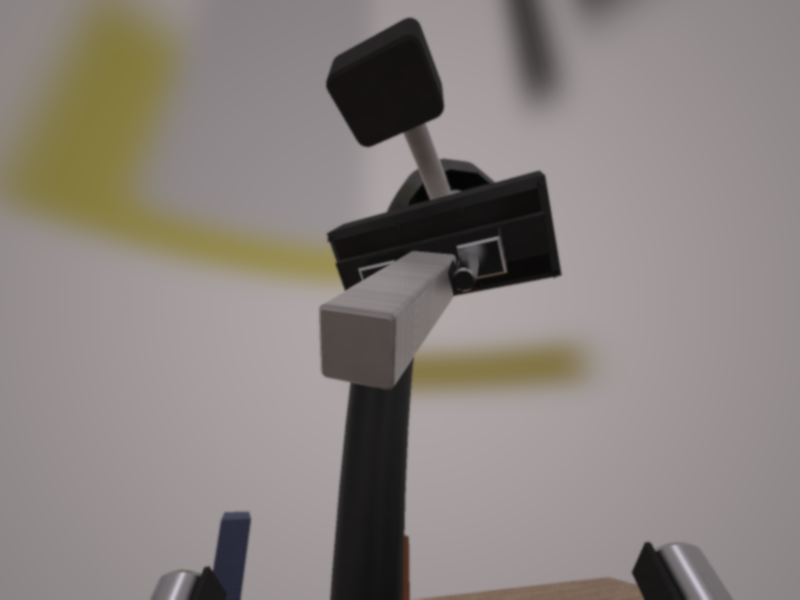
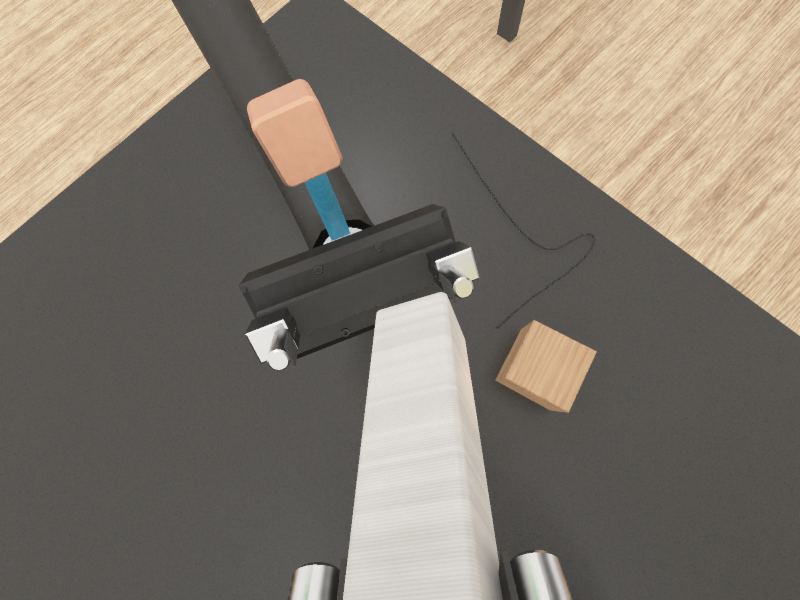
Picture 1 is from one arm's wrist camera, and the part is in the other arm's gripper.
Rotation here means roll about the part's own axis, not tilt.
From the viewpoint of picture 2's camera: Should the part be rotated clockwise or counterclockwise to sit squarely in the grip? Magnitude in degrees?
Clockwise, 17°
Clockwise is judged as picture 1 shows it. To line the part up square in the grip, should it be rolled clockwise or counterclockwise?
Counterclockwise
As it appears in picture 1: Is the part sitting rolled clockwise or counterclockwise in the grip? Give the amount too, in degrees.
Clockwise, 17°
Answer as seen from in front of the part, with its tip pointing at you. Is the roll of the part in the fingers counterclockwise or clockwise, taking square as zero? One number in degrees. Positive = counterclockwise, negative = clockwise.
-17
